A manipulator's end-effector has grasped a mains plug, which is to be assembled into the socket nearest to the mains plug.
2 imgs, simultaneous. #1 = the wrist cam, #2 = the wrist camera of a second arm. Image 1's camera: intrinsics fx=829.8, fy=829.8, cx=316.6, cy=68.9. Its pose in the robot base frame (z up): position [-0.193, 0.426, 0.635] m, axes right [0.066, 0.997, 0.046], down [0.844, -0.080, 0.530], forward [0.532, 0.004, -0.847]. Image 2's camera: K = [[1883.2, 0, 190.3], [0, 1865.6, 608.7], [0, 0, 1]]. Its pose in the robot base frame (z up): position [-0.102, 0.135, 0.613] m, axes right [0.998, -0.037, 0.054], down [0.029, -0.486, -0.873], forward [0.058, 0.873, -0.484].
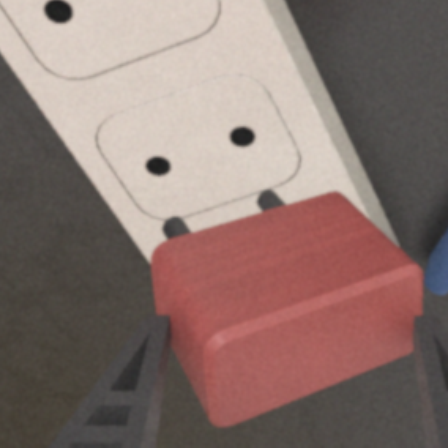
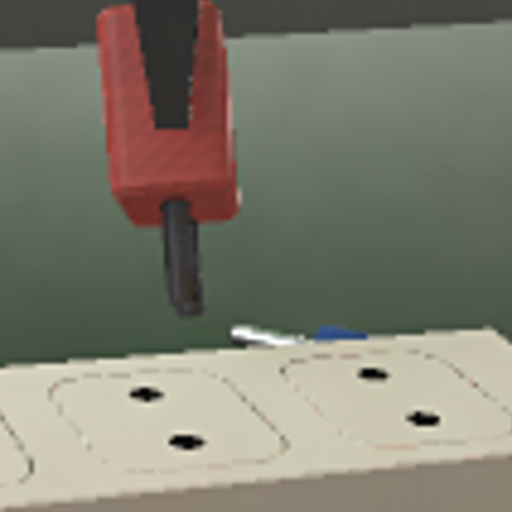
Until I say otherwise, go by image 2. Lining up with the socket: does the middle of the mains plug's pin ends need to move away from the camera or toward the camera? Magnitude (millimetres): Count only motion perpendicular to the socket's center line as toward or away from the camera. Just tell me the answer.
toward, 4.8 mm
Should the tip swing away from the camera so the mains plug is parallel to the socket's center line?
yes
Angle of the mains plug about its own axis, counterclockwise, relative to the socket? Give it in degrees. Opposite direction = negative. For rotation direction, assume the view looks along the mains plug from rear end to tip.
-22.9
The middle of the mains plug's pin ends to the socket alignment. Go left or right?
left
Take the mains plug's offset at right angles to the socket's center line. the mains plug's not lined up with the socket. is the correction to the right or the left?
to the left
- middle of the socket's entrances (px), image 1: [199, 151]
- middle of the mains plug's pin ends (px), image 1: [220, 211]
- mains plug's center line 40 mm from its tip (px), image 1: [317, 339]
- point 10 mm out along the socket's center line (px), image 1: [196, 183]
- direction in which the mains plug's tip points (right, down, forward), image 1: [-0.46, -0.34, 0.82]
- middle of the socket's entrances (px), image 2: [165, 417]
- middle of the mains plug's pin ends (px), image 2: [187, 311]
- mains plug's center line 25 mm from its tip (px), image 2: [173, 146]
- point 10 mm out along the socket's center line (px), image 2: [169, 357]
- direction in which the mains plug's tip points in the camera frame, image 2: [0.08, 0.99, 0.06]
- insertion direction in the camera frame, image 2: [-0.05, 0.87, 0.48]
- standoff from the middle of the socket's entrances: 15.7 mm
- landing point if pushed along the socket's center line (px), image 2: [182, 406]
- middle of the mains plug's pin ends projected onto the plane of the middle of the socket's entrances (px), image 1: [224, 159]
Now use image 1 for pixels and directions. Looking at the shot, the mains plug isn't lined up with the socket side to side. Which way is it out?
Right
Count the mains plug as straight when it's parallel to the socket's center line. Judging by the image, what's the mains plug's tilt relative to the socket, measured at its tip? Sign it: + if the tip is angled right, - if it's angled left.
-23.4°
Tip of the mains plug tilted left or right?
Left
